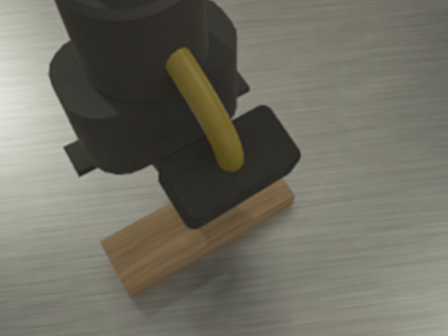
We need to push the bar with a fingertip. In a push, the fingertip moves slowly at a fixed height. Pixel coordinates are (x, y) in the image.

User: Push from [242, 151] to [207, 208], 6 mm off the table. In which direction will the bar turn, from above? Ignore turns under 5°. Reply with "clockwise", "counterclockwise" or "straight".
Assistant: clockwise
